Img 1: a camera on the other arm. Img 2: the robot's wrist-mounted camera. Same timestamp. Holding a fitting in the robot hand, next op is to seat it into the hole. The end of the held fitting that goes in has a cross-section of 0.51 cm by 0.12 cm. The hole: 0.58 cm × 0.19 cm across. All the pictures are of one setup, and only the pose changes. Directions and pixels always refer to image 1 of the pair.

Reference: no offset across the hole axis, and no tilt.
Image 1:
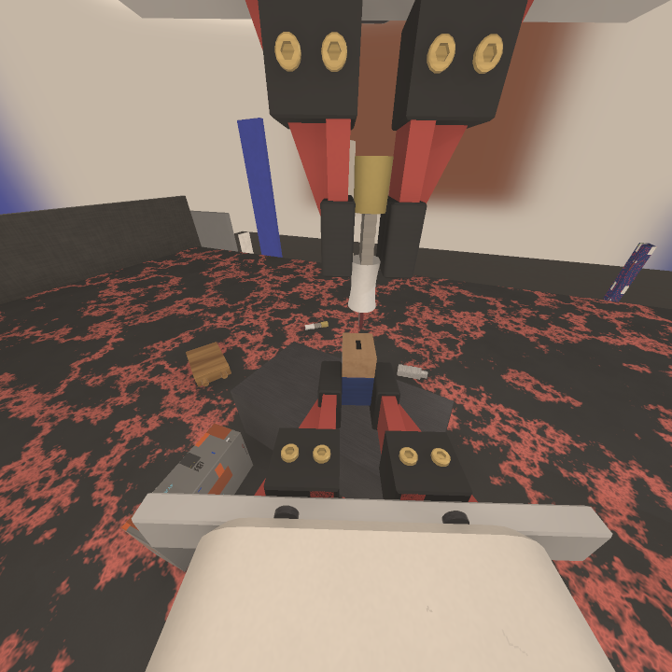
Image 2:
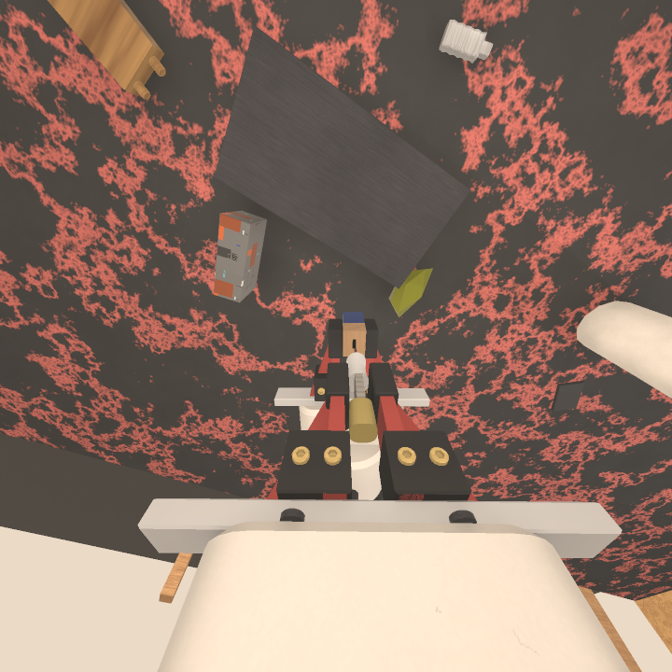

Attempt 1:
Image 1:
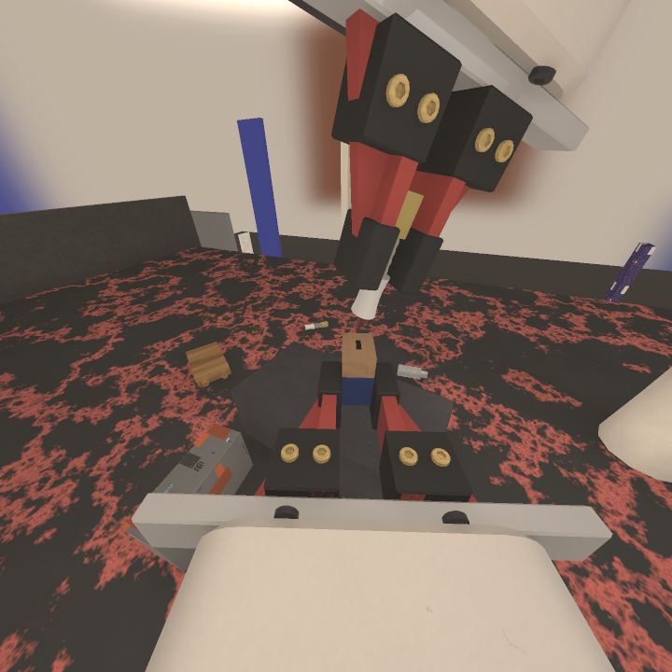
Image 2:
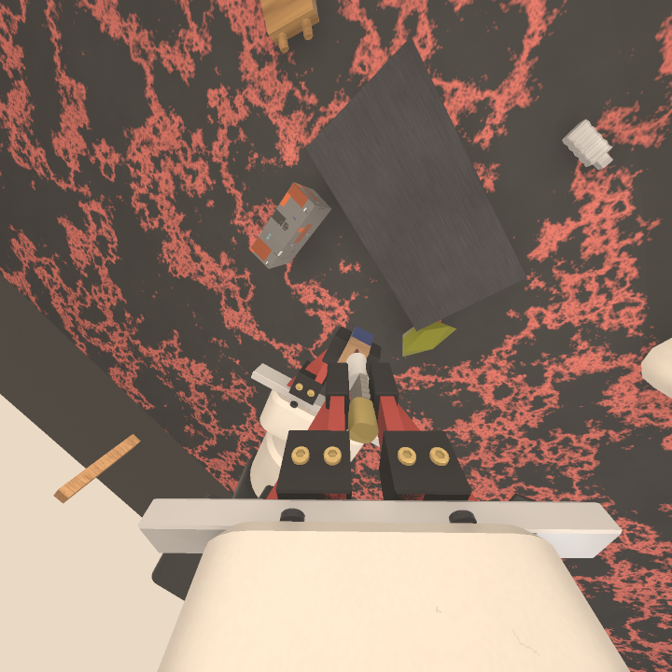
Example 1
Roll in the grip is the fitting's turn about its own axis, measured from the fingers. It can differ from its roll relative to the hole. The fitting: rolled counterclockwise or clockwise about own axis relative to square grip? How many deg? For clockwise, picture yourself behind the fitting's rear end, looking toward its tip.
clockwise, 22°
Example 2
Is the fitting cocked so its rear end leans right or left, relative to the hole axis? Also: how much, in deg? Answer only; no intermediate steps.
right, 14°
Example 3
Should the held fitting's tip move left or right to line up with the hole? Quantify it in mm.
right, 1.1 mm
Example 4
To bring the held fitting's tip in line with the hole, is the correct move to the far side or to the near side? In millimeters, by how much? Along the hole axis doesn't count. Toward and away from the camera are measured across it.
near side, 6.2 mm
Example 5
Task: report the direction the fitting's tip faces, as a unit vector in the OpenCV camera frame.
[-0.26, 0.81, 0.53]

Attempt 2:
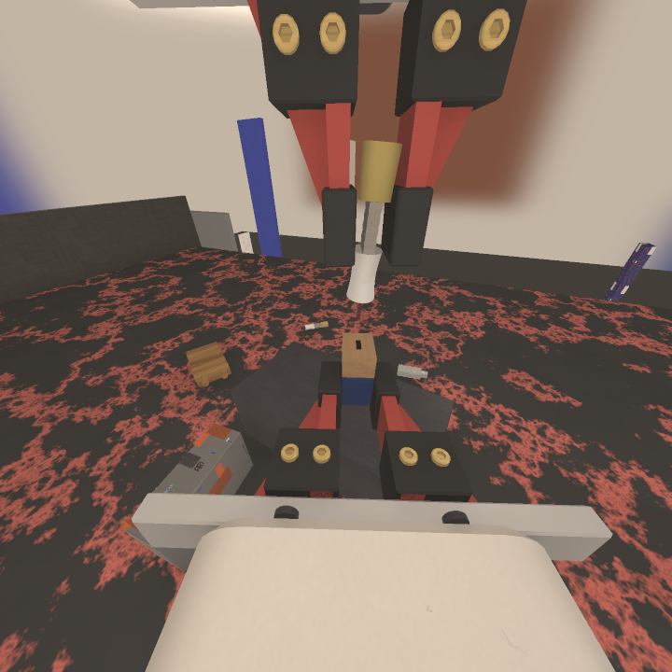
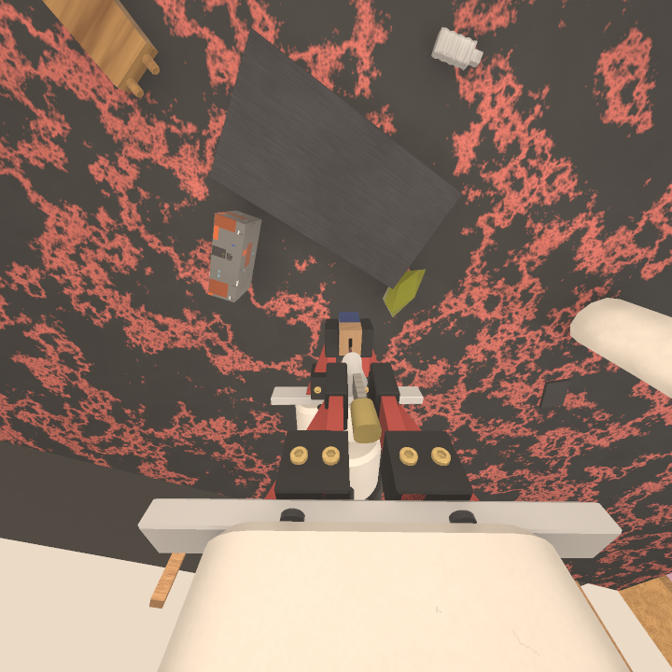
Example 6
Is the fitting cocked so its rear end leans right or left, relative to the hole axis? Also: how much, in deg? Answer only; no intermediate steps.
right, 4°
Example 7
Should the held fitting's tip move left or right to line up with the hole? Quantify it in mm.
right, 1.2 mm
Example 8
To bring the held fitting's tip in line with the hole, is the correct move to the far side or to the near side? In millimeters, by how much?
near side, 1.3 mm
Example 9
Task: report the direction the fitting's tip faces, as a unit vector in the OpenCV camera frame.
[-0.07, 0.82, 0.57]

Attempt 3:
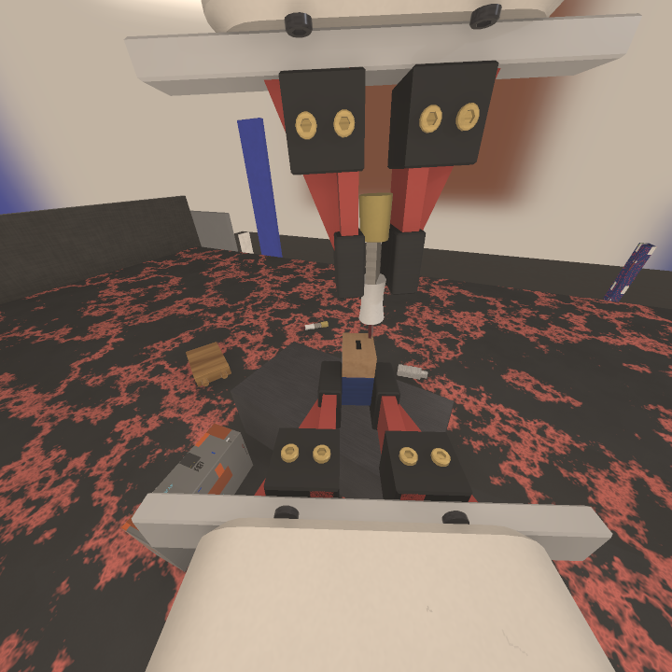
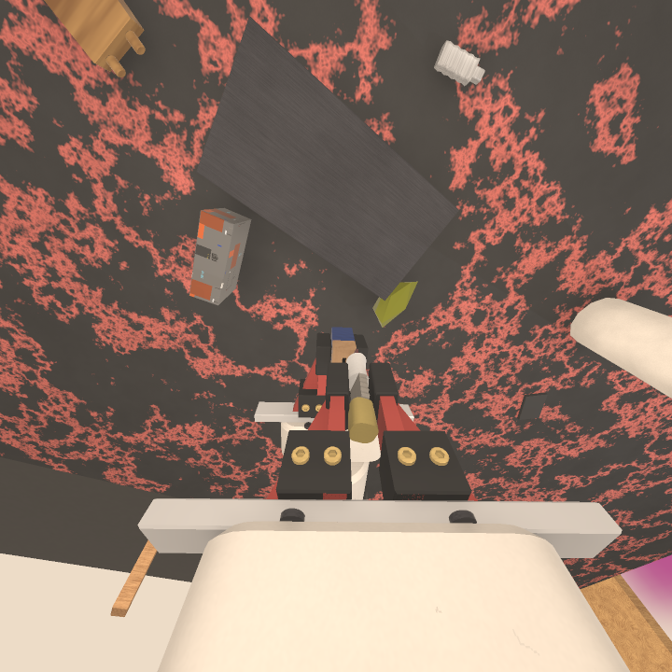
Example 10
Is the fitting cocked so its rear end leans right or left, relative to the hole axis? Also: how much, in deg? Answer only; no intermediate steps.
left, 3°
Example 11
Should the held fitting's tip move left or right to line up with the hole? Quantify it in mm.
left, 4.1 mm
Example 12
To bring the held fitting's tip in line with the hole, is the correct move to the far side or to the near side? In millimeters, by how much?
near side, 6.9 mm
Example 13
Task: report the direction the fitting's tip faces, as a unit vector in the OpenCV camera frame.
[0.05, 0.83, 0.56]

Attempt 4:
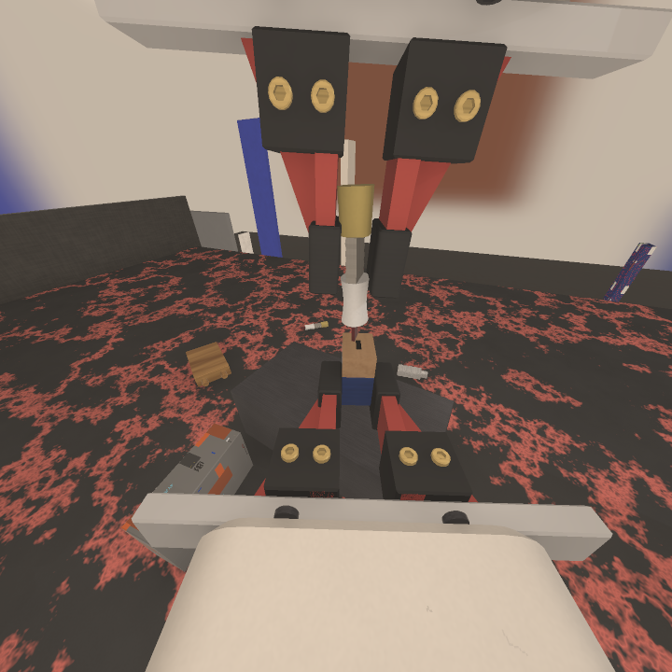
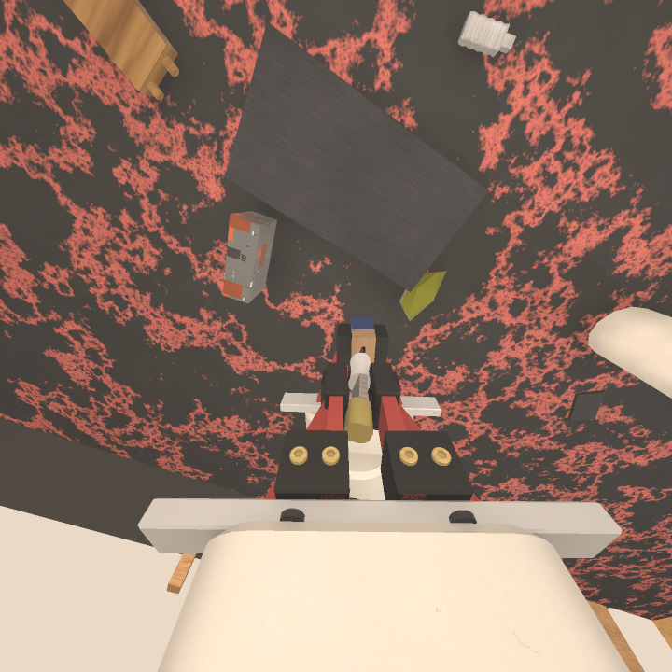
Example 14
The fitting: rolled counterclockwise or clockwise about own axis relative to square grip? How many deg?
clockwise, 17°
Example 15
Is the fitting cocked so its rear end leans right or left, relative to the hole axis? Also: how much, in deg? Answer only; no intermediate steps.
left, 3°
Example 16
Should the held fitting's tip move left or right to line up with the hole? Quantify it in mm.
right, 1.6 mm
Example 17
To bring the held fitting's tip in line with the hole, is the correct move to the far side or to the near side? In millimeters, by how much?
near side, 0.8 mm
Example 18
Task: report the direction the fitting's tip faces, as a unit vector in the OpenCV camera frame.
[0.04, 0.83, 0.56]

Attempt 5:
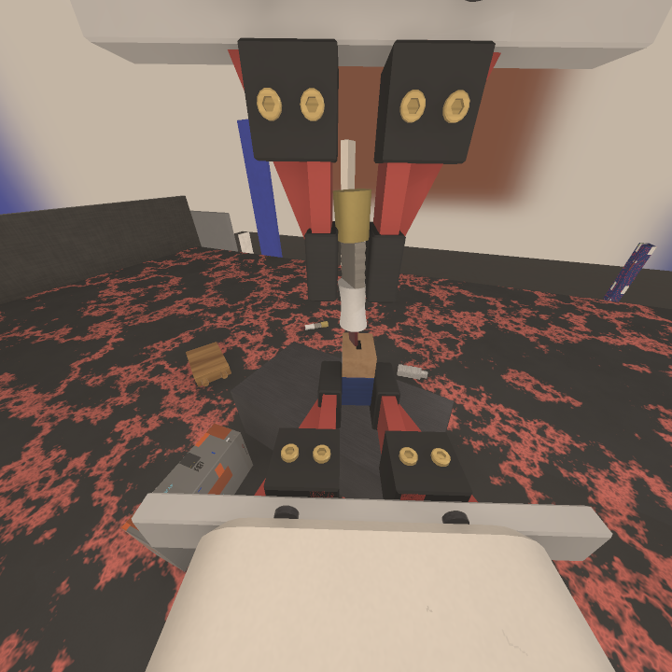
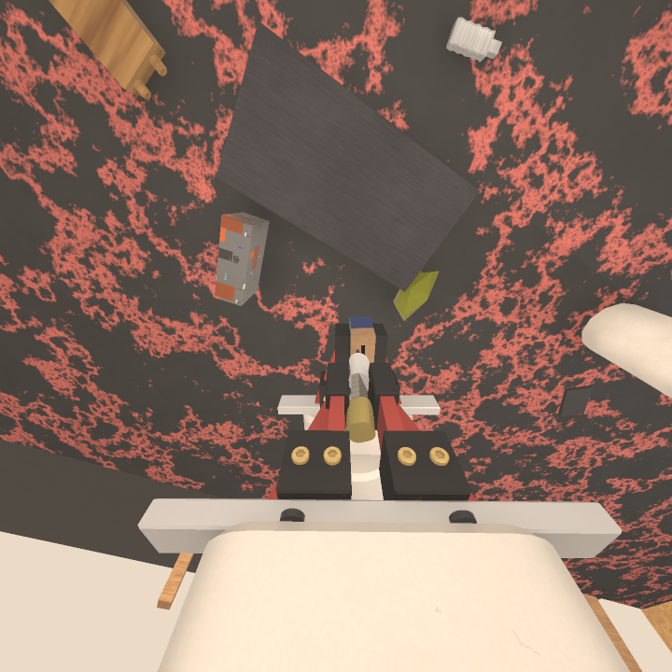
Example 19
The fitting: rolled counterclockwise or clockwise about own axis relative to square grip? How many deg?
counterclockwise, 23°
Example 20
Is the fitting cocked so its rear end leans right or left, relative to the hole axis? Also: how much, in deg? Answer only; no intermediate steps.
left, 3°
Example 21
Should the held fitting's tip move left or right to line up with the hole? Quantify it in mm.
right, 1.9 mm
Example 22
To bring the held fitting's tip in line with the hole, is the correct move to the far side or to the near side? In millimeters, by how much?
far side, 0.8 mm
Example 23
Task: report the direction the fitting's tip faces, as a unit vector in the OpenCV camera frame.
[0.05, 0.83, 0.56]
